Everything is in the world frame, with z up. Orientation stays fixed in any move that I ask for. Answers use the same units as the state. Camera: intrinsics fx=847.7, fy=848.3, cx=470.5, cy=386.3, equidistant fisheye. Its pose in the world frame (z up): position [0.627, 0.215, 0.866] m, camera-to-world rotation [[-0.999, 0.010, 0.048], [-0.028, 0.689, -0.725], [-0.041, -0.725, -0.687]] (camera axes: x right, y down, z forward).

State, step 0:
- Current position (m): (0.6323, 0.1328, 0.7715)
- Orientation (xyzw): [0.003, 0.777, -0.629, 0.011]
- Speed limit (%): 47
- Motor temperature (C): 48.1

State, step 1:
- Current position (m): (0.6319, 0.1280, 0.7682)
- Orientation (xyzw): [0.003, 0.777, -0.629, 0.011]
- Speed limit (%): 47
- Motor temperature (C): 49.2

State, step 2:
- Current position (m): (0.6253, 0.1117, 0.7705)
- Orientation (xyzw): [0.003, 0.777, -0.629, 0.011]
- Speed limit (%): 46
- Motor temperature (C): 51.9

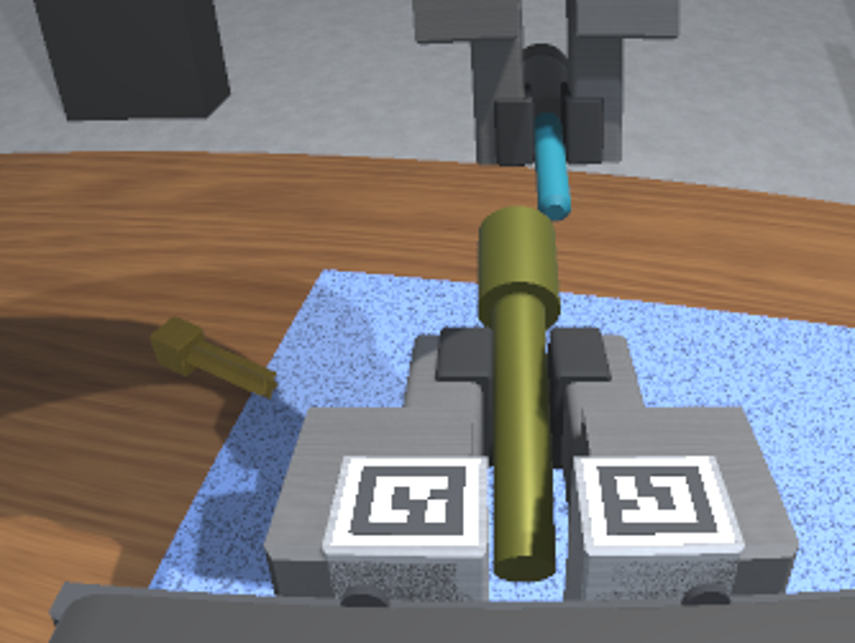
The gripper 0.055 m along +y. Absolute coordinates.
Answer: (0.6253, 0.1667, 0.7705)
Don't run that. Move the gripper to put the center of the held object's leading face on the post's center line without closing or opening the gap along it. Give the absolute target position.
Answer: (0.6175, 0.1116, 0.7689)
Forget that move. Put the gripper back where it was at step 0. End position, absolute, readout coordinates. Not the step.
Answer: (0.6323, 0.1328, 0.7715)
